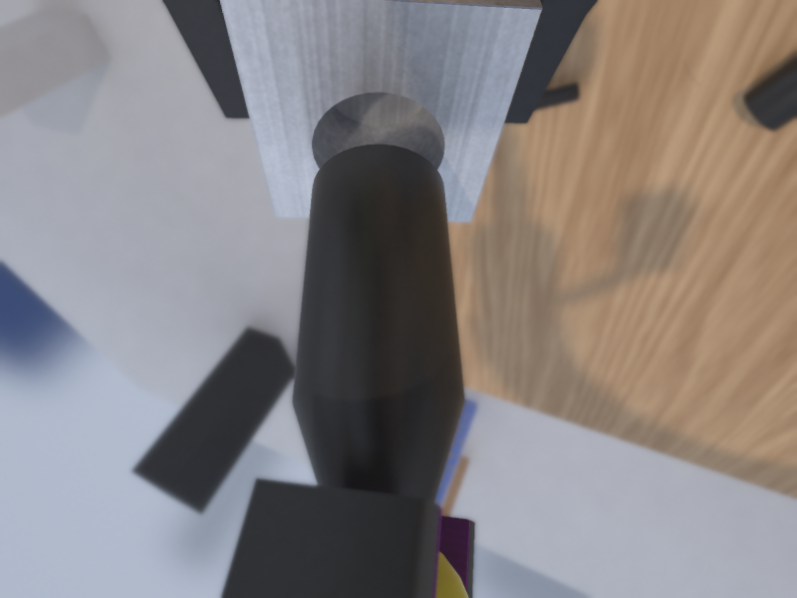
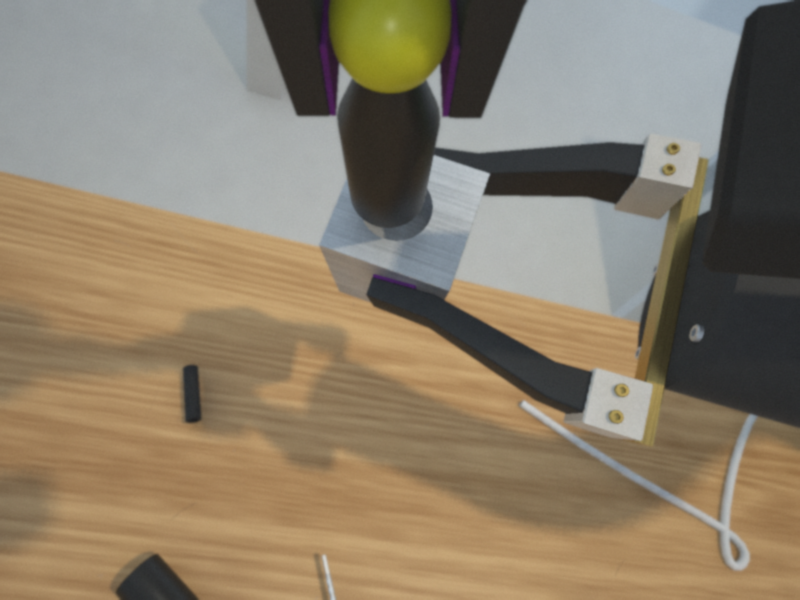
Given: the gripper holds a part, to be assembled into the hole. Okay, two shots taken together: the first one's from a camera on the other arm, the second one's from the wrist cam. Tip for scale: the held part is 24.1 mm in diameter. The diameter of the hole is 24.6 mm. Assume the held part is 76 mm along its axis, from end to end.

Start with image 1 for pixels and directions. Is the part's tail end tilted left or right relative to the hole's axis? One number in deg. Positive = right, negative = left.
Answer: 0.0
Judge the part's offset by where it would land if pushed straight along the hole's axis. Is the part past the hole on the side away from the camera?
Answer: Yes
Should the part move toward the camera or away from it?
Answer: toward
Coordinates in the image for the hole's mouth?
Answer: (378, 152)
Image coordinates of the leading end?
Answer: (378, 195)
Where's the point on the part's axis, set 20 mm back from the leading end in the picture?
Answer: (378, 287)
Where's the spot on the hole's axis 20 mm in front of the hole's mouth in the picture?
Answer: (378, 237)
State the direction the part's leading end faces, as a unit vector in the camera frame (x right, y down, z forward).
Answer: [-0.02, -0.87, 0.49]
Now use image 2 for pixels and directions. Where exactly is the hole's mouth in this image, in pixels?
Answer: (396, 206)
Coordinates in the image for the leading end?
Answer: (387, 193)
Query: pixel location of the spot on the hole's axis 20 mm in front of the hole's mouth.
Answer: (397, 177)
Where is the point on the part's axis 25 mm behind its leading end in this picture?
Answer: (388, 150)
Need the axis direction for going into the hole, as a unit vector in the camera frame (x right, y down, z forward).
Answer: [-0.01, 0.20, 0.98]
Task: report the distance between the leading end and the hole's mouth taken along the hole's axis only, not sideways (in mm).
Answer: 7.8
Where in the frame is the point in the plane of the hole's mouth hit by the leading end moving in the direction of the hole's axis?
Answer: (387, 203)
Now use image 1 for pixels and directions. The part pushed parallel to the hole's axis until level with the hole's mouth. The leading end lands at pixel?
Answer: (378, 164)
